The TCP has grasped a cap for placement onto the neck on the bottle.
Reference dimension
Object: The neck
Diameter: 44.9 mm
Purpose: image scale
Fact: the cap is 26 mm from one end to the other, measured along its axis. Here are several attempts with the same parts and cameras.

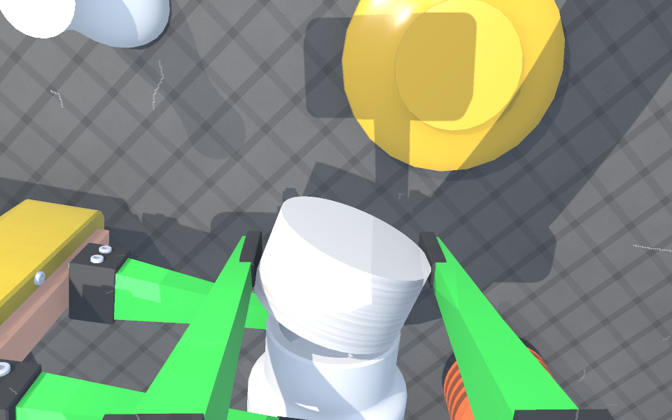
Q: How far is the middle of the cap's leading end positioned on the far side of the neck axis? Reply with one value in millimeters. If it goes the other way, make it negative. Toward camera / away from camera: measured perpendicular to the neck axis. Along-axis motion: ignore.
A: -1
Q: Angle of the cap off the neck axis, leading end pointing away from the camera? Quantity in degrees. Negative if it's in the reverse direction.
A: -3
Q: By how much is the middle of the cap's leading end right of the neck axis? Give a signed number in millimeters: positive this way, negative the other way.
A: -3
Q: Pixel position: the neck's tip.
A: [334, 322]
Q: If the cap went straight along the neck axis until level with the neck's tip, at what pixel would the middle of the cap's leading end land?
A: [324, 322]

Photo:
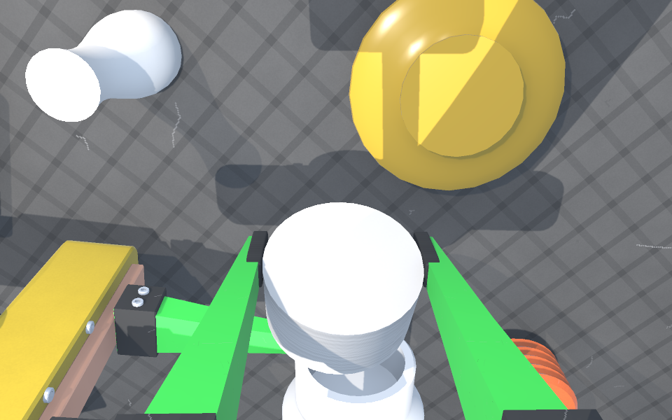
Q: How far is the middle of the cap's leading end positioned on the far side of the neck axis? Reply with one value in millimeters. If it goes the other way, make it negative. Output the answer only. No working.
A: 0
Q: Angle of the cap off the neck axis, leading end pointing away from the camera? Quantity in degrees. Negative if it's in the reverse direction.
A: 21
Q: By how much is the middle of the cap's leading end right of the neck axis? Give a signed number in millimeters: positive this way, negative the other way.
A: -7
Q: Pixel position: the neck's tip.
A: [355, 357]
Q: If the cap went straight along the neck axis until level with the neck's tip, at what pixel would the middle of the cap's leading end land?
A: [337, 357]
